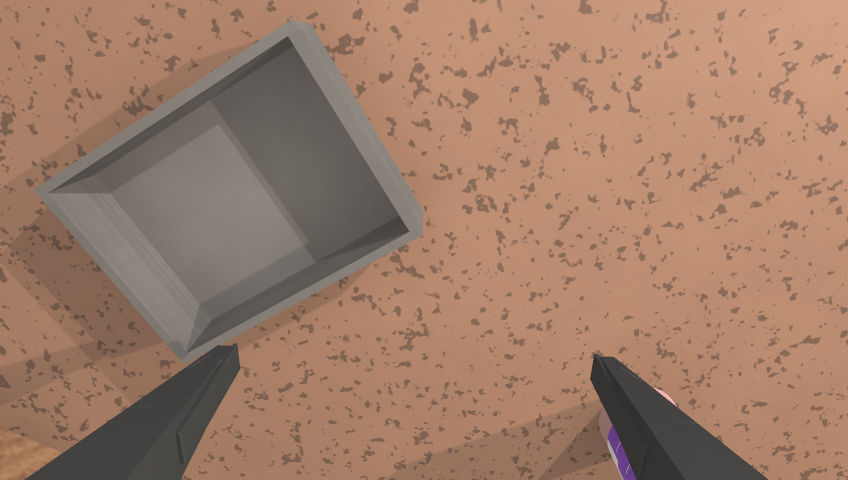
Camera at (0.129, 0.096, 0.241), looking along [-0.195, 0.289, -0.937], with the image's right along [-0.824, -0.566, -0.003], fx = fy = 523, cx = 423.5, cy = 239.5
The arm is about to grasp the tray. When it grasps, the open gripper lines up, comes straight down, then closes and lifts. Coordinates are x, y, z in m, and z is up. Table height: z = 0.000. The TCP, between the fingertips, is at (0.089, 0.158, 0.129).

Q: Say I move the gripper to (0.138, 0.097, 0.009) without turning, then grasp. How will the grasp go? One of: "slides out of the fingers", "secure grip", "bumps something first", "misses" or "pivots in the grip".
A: bumps something first

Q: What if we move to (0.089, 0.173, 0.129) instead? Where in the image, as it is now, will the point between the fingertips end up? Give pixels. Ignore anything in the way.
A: (385, 400)

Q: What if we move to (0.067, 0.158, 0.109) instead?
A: (482, 357)
